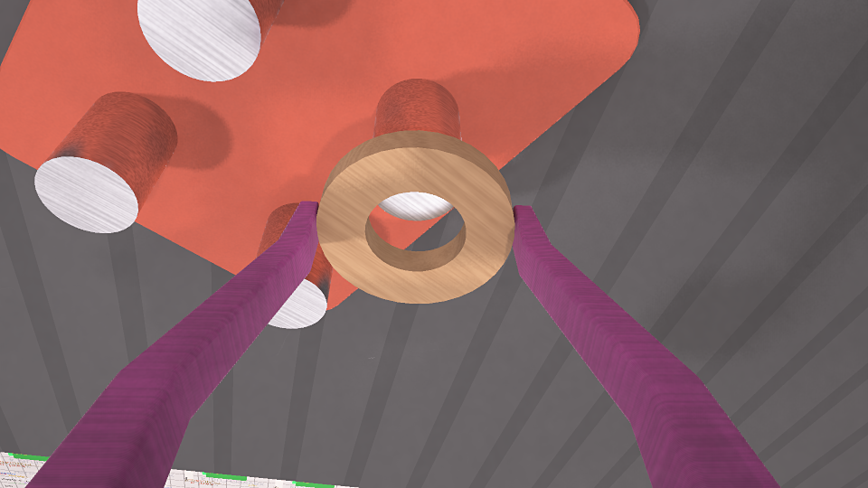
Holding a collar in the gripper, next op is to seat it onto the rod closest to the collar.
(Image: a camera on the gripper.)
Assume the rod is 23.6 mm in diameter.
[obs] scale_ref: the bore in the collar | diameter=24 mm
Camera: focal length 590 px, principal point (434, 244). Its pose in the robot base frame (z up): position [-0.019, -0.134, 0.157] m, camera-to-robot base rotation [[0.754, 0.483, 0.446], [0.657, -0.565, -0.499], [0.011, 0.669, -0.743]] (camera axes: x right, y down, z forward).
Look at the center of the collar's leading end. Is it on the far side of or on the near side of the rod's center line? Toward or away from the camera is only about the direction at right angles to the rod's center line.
Far side

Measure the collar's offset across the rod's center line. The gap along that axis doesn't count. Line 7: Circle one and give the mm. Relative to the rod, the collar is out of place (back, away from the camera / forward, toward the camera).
Back, away from the camera, 7 mm

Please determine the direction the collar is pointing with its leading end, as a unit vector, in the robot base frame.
[0.05, -0.02, -1.00]

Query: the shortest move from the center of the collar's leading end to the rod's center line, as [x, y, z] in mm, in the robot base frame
[-4.7, 5.5, 0.0]

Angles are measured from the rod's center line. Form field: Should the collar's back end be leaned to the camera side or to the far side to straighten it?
The back end should be leaned 3° to the far side.

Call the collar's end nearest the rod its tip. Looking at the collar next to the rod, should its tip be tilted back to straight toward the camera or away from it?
Its tip should be tilted back toward the camera.

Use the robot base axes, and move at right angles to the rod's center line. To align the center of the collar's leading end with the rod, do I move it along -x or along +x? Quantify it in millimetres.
-x, 5 mm

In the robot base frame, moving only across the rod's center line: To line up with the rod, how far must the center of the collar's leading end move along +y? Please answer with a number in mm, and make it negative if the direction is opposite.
5
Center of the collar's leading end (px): (416, 214)
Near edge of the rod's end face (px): (417, 142)
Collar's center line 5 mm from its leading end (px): (416, 226)
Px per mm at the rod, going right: 4.1
